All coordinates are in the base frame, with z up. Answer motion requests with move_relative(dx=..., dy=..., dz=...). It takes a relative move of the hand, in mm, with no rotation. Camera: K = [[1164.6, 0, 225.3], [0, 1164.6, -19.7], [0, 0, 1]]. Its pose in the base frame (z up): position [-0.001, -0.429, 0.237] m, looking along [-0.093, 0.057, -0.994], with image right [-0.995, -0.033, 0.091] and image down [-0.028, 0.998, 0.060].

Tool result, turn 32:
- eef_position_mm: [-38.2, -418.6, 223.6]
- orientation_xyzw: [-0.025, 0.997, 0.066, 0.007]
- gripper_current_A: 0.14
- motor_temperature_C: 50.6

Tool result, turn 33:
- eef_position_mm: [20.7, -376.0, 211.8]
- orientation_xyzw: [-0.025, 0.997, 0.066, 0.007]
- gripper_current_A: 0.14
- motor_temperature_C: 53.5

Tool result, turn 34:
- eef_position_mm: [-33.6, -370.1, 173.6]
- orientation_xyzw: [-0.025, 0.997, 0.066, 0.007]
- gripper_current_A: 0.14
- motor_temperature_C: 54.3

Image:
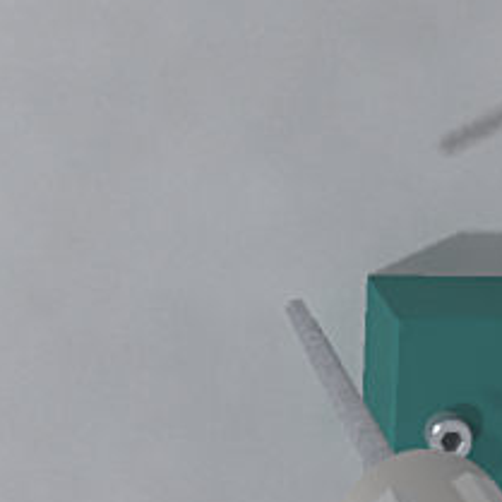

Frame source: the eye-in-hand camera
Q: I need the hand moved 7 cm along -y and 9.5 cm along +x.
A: move_relative(dx=95.0, dy=-70.0, dz=0.0)

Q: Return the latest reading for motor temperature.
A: 54.3 C

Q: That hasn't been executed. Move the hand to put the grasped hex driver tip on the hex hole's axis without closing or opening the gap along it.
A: move_relative(dx=-32.0, dy=30.1, dz=0.0)
